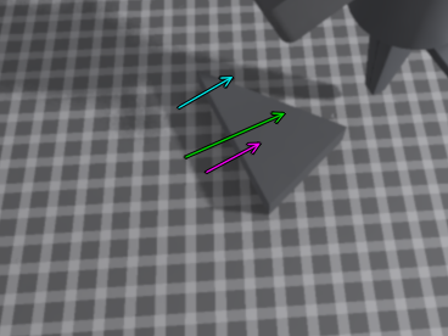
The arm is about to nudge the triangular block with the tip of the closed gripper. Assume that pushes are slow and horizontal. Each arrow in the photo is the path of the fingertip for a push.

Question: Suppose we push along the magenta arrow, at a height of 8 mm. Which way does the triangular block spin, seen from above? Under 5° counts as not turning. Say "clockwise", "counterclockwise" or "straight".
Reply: straight

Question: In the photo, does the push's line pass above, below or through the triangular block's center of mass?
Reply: Through it

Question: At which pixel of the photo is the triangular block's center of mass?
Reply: (269, 137)

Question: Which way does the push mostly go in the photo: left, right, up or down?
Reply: right

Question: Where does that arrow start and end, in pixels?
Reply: From (206, 172) to (258, 143)
